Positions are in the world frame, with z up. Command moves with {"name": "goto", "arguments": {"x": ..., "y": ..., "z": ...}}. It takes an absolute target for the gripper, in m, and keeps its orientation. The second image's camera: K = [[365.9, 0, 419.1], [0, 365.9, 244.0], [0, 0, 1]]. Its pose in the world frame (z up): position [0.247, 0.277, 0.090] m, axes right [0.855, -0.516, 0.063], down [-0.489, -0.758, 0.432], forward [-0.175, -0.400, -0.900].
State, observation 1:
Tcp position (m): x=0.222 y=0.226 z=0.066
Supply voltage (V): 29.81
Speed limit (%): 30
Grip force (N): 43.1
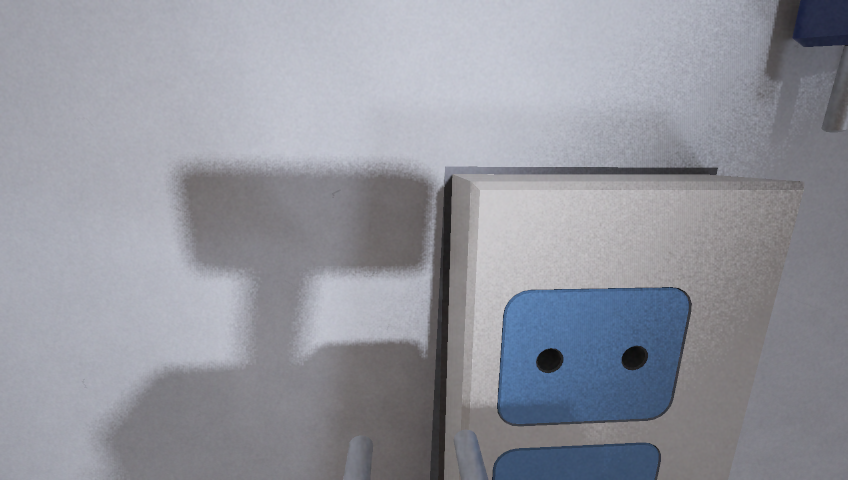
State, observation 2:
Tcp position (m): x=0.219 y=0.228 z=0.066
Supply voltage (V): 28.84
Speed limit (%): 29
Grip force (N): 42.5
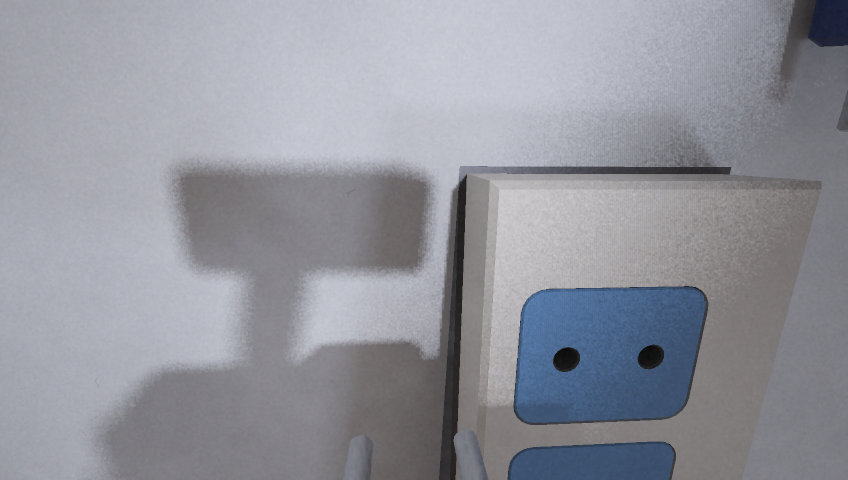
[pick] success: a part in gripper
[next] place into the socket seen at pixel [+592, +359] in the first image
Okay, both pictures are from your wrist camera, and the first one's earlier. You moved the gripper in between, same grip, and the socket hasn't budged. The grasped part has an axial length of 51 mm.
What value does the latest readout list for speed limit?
29%
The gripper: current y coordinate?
0.228 m
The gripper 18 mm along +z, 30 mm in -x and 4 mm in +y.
{"name": "goto", "arguments": {"x": 0.189, "y": 0.232, "z": 0.084}}
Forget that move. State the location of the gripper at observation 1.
x=0.222 y=0.226 z=0.066
